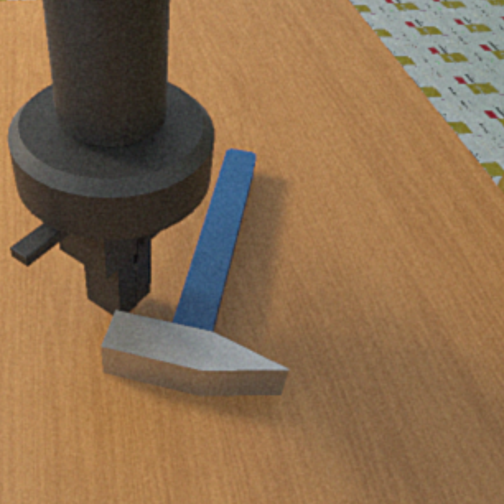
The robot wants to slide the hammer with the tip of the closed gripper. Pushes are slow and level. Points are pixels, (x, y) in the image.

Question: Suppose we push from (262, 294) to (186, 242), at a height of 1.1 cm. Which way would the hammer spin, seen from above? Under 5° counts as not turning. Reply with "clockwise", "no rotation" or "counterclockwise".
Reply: counterclockwise
